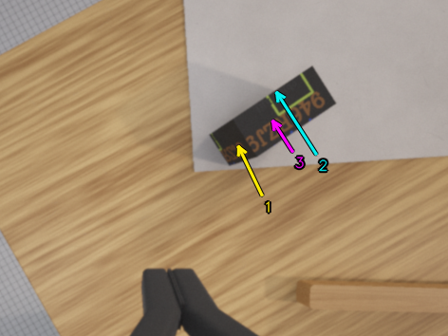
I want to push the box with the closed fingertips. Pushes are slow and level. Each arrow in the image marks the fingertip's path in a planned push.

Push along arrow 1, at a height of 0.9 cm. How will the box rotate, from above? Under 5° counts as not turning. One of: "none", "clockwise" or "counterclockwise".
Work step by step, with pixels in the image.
The push goes from [261, 195] to [238, 146].
In the image, it goes mostly up.
The center of mass is at [266, 120]. Projected to the push's height, it's at [256, 125].
The push's line passes left of the center of mass.
Pushing up, left of the center of mass, turns it clockwise.
Answer: clockwise
